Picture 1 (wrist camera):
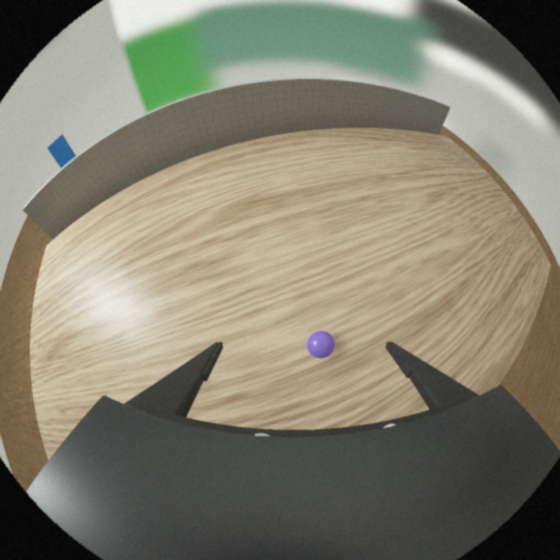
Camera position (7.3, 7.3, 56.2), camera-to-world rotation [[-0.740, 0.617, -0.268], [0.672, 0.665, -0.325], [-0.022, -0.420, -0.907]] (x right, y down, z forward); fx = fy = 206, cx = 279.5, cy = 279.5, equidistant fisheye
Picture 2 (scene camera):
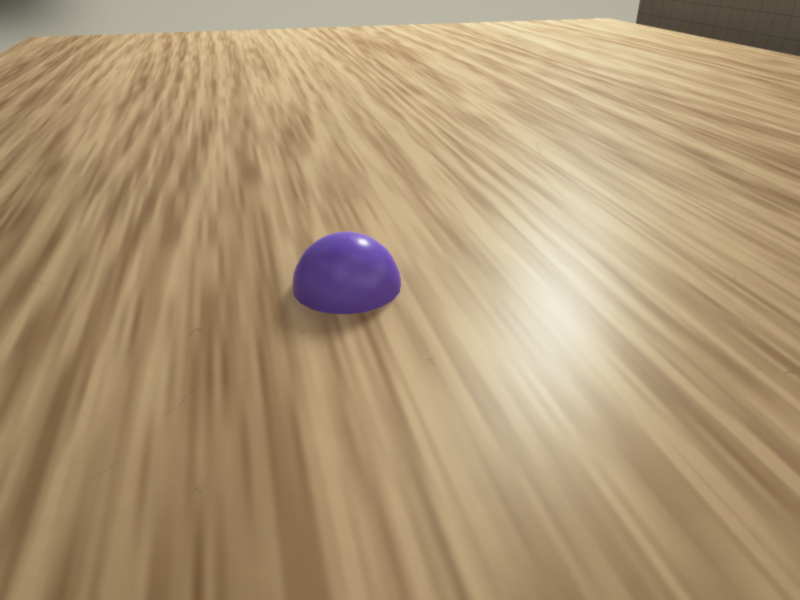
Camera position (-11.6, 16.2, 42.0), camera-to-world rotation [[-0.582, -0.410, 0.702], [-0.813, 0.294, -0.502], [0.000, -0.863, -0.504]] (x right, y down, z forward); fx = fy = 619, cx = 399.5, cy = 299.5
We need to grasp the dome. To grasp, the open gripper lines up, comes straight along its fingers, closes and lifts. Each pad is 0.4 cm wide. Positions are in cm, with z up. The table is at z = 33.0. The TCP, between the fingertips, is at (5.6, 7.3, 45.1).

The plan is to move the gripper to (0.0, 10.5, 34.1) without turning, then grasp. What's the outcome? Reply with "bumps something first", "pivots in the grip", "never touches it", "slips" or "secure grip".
bumps something first

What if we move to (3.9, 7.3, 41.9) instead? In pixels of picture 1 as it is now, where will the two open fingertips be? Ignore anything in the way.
(254, 335) and (379, 334)

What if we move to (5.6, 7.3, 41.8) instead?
(236, 350) and (364, 351)

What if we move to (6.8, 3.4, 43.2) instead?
(186, 315) and (319, 320)

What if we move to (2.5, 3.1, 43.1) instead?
(229, 275) and (355, 277)

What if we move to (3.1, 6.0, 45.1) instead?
(242, 299) and (392, 300)

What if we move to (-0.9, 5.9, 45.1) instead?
(291, 257) and (417, 262)

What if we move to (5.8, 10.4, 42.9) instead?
(261, 386) and (397, 379)

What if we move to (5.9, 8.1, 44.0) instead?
(232, 360) and (383, 358)
